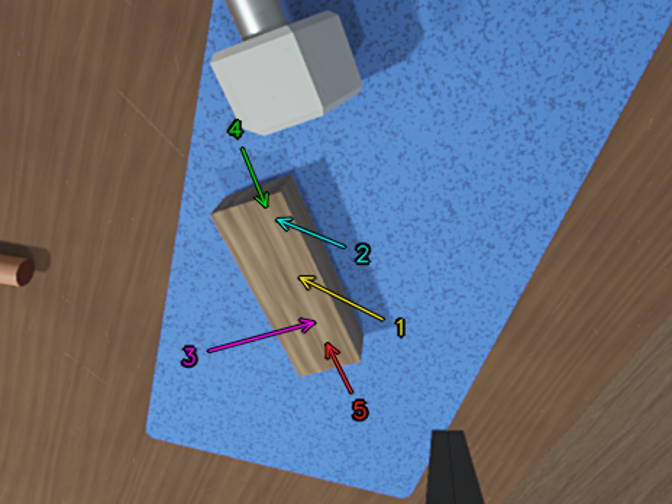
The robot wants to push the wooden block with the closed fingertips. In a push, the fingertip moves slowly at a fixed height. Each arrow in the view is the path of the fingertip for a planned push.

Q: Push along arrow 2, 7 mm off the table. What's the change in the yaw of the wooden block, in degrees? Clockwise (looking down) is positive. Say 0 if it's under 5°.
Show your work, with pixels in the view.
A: The push goes from [344, 247] to [278, 219].
In the view, it goes mostly left.
The center of mass is at [295, 281]. Projected to the push's height, it's at [297, 276].
The push's line passes above the center of mass.
Pushing left, above the center of mass, turns it counterclockwise.
Answer: -21
